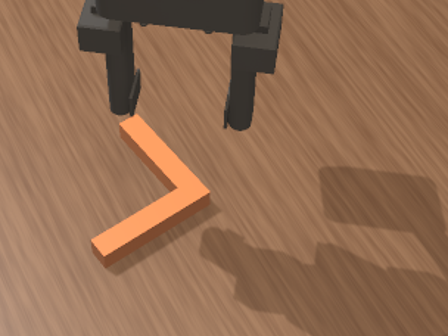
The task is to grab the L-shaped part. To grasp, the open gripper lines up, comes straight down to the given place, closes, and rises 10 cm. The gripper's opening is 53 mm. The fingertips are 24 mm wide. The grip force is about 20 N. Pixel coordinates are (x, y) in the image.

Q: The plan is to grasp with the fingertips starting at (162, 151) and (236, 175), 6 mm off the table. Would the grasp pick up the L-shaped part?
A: No
